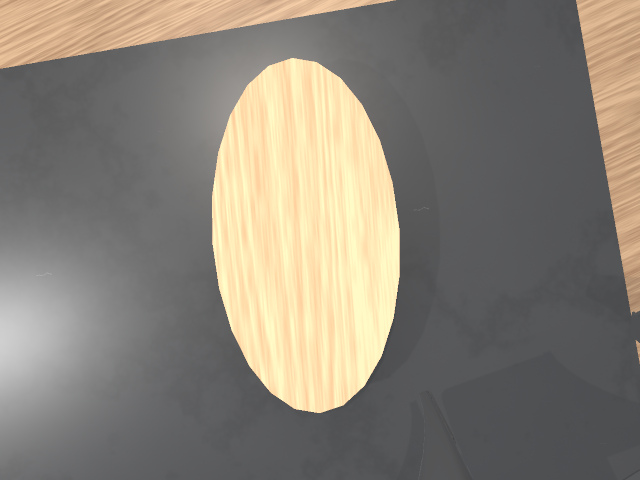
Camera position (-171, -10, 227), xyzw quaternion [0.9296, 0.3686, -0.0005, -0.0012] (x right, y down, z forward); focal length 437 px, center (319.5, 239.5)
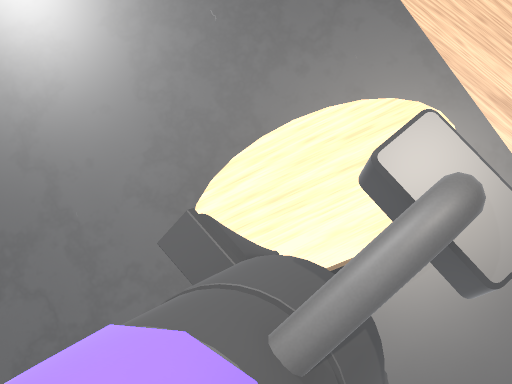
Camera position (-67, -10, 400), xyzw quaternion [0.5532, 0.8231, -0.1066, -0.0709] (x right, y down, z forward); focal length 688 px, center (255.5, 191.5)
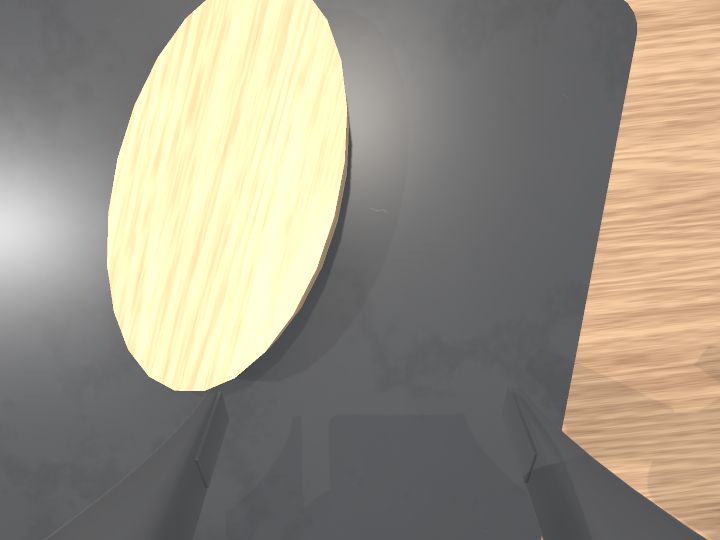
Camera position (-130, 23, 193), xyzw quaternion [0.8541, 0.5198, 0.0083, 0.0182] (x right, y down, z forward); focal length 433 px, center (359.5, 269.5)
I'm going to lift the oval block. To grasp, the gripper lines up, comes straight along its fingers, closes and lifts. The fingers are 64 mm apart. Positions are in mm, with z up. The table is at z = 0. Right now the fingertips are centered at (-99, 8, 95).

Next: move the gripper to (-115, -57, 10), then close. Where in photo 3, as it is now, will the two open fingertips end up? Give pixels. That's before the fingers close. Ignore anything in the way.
(137, 373) and (286, 370)

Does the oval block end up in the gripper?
No

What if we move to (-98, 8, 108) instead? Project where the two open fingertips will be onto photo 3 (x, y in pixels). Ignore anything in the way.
(208, 432) and (528, 427)

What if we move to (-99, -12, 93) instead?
(154, 439) and (425, 435)
